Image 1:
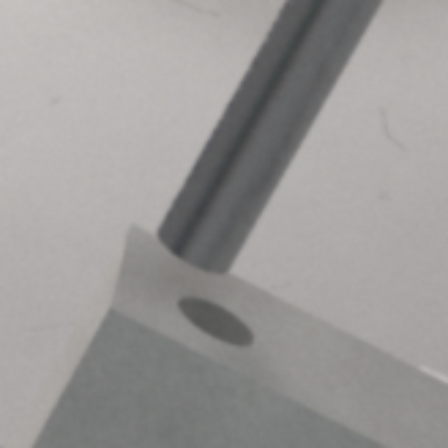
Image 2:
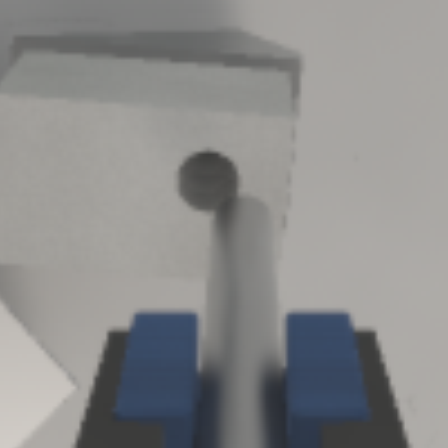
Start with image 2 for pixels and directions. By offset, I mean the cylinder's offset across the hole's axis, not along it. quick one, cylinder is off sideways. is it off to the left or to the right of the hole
to the right
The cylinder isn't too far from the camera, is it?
Yes, it is.
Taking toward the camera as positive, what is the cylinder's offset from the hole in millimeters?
-4.5 mm
